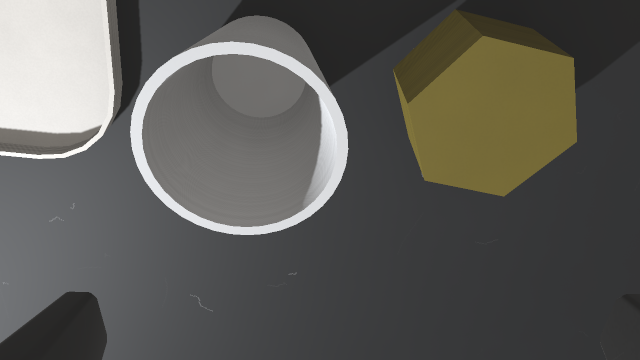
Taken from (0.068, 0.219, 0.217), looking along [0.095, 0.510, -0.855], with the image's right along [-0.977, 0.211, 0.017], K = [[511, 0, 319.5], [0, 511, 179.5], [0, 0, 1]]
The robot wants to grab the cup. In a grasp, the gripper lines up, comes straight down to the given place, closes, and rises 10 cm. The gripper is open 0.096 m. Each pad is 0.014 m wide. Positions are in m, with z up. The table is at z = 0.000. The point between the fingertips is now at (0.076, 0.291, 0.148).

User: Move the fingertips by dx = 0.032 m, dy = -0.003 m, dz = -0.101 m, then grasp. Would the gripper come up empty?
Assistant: No
